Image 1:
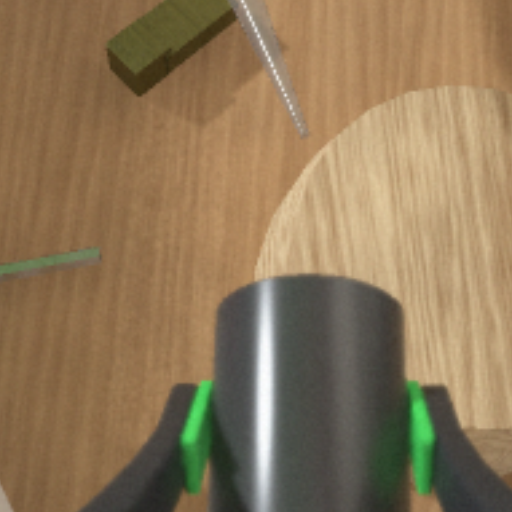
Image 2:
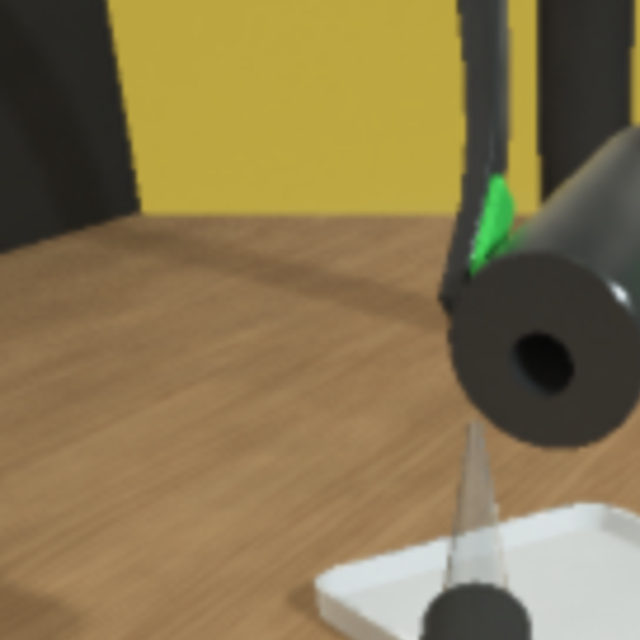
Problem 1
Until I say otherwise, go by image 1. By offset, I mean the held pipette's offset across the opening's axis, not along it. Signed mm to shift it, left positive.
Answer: -2 mm
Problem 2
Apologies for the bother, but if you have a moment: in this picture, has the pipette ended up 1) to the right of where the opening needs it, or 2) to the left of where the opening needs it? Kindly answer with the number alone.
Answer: 2
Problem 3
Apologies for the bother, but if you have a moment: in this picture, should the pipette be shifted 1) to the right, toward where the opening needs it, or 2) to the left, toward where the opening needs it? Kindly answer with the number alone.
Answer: 1
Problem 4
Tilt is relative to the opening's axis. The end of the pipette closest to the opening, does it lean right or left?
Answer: It leans right.
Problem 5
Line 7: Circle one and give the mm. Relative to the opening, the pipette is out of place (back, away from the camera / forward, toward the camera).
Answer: Forward, toward the camera, 5 mm
